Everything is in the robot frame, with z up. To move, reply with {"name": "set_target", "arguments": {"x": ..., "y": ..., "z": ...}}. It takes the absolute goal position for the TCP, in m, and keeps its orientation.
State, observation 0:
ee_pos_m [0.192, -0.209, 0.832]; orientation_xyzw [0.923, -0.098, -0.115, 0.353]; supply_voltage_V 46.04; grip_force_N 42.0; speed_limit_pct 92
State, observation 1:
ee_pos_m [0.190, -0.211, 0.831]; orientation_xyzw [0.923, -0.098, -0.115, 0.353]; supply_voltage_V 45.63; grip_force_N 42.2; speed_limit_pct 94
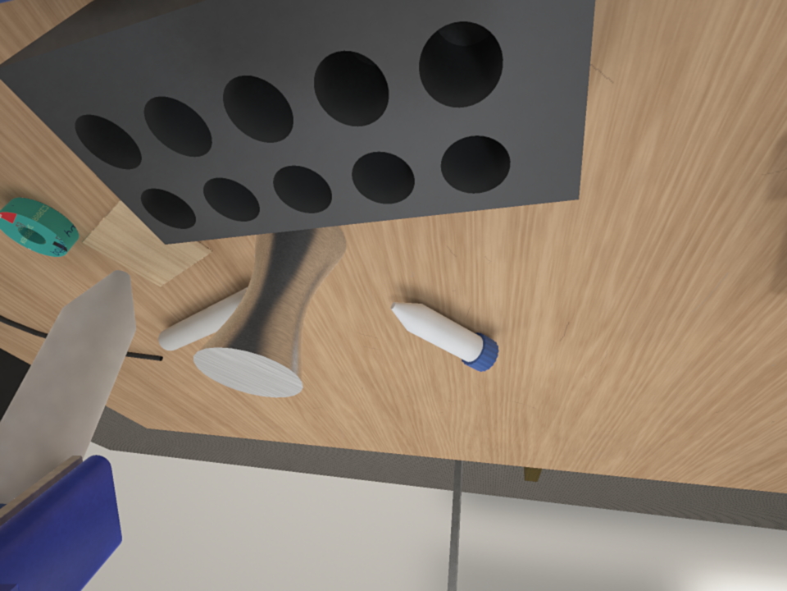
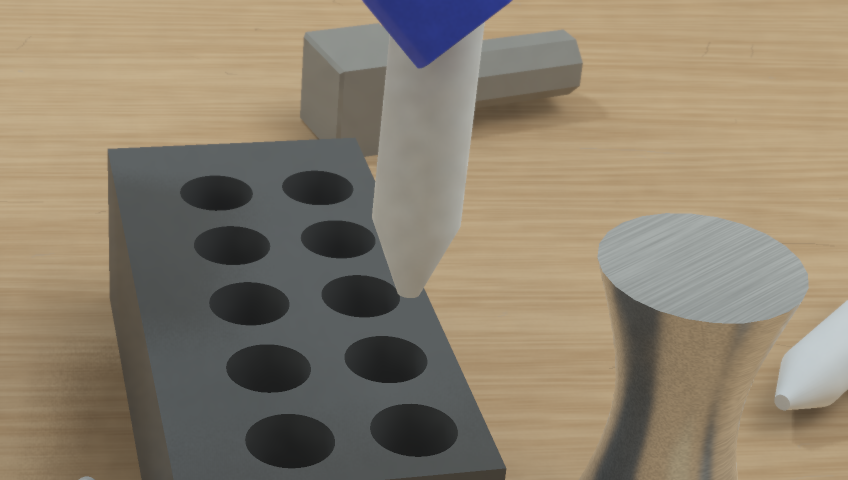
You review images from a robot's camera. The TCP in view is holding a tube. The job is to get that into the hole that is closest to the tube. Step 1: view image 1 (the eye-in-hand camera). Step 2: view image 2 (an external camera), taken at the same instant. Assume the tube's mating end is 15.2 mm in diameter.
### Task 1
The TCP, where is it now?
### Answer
[0.190, -0.211, 0.831]
